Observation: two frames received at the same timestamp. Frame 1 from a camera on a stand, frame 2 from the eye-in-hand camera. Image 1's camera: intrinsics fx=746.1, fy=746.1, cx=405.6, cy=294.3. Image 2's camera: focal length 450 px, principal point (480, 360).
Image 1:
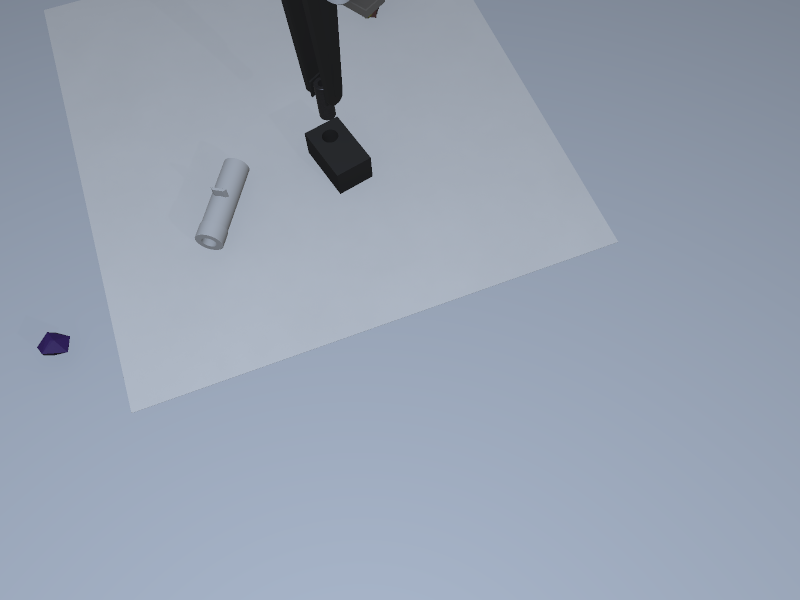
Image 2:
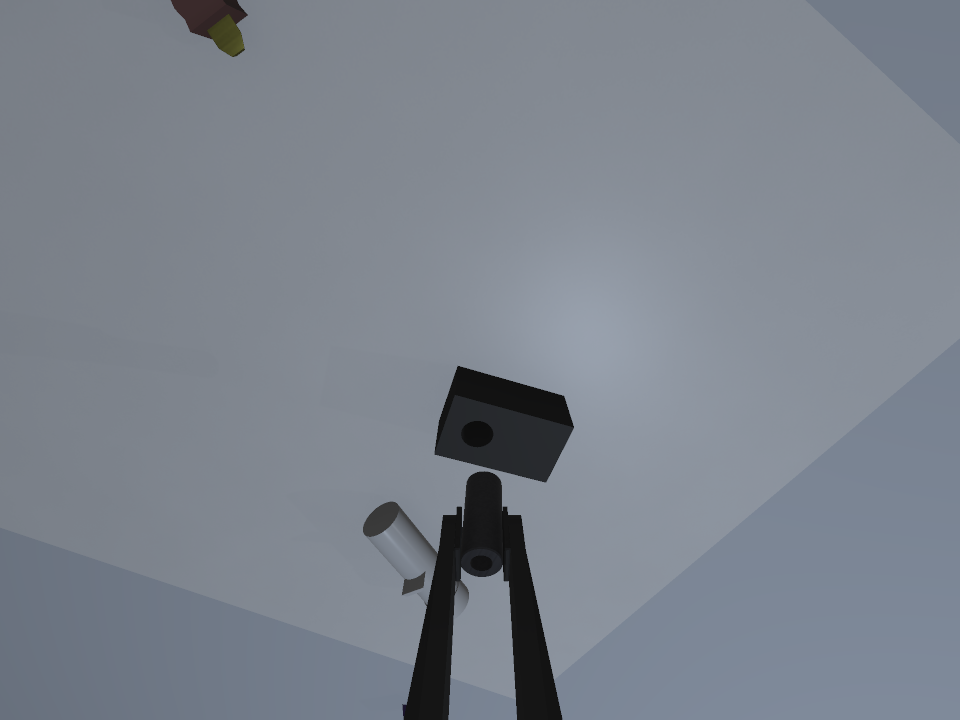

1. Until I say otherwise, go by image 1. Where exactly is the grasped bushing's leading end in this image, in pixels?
(327, 114)

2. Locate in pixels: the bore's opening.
(330, 136)

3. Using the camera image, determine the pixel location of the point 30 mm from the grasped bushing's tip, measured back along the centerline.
(321, 83)

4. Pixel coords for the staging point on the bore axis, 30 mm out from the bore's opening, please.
(325, 108)

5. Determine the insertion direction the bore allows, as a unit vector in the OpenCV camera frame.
[0.02, 0.46, 0.89]

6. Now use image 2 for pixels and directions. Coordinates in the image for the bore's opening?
(477, 434)

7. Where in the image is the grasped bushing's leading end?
(484, 485)

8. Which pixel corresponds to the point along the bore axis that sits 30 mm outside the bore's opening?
(476, 490)

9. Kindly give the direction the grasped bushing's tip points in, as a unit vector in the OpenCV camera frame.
[0.03, -0.45, 0.89]

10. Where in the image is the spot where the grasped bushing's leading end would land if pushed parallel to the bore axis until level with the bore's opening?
(483, 435)

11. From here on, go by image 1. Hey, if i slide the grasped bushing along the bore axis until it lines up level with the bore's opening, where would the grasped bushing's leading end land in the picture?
(331, 138)

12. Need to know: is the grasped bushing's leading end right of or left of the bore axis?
right

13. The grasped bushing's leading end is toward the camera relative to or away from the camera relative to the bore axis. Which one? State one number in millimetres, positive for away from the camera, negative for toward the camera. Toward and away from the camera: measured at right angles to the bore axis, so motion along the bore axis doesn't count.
-2.3

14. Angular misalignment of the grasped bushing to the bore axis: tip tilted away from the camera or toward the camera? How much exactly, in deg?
toward, 2 degrees
